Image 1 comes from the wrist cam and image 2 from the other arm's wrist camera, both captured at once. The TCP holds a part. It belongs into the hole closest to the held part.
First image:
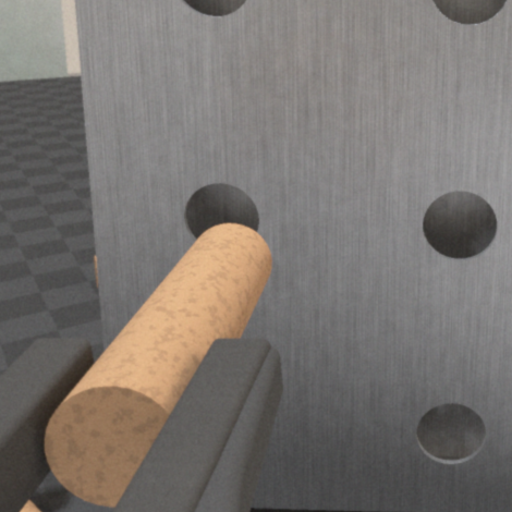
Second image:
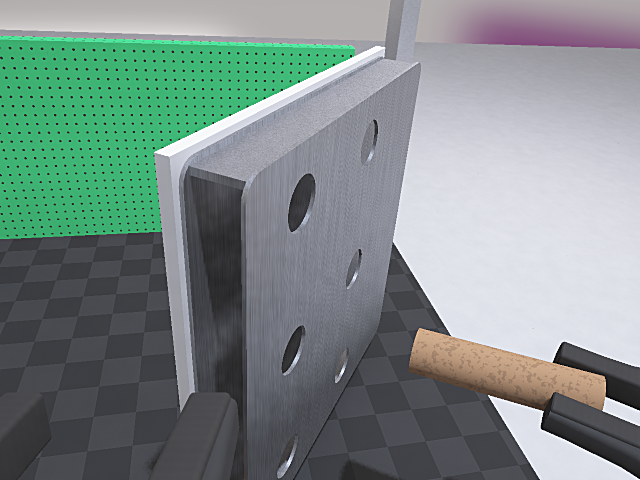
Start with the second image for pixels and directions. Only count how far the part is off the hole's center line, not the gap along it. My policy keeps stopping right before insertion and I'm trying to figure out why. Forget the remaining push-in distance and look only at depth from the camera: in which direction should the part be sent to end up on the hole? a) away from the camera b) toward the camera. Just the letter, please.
b
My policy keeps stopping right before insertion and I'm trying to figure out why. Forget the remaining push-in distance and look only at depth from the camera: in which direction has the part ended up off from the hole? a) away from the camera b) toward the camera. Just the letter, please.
a
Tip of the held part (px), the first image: [231, 262]
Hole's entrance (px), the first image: [221, 218]
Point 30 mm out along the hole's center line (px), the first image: [188, 260]
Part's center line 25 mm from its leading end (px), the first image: [202, 307]
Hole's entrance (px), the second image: [293, 350]
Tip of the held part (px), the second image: [414, 350]
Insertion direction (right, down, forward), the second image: [-0.91, -0.27, 0.32]
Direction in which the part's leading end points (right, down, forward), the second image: [-0.93, -0.20, 0.32]
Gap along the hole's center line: 48 mm
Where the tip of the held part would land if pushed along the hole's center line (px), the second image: [311, 314]
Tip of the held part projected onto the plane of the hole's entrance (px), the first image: [276, 194]
